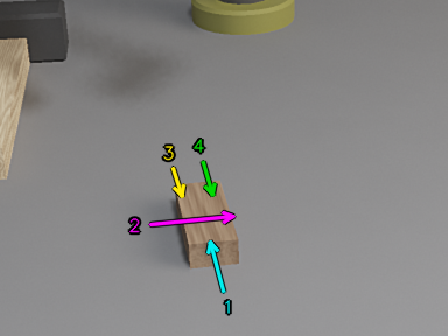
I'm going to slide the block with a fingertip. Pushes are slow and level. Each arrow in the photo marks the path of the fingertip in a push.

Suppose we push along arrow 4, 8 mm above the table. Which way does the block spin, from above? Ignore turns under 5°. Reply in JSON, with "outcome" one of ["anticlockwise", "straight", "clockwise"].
{"outcome": "straight"}
